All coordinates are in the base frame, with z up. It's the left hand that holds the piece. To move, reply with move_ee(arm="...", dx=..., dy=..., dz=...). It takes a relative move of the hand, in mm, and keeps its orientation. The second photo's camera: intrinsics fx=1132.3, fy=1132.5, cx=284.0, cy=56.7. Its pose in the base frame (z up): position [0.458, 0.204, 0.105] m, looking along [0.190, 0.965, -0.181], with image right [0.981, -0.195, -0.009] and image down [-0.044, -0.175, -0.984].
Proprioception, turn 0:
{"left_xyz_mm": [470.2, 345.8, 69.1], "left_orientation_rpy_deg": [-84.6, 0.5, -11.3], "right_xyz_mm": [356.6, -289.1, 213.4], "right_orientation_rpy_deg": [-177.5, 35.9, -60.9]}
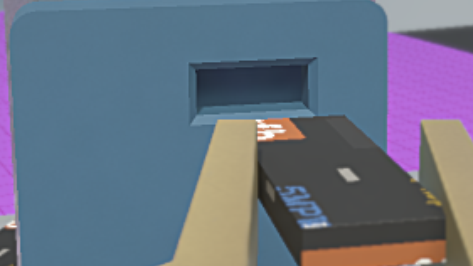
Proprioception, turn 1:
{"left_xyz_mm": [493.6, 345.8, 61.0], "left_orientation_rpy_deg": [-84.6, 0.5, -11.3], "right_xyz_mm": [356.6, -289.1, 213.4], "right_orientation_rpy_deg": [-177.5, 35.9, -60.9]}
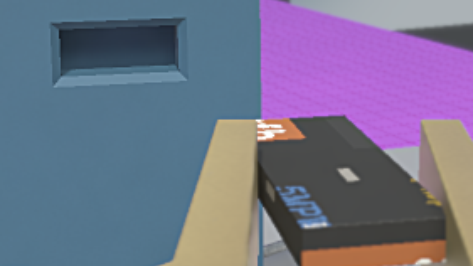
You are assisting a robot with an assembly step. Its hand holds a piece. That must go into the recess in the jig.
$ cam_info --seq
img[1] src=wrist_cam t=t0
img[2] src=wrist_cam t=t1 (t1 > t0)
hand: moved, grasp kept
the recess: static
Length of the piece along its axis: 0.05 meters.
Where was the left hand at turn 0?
[470.2, 345.8, 69.1]

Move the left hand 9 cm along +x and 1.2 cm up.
move_ee(arm="left", dx=90.0, dy=0.0, dz=12.0)

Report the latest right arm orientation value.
[-177.5, 35.9, -60.9]
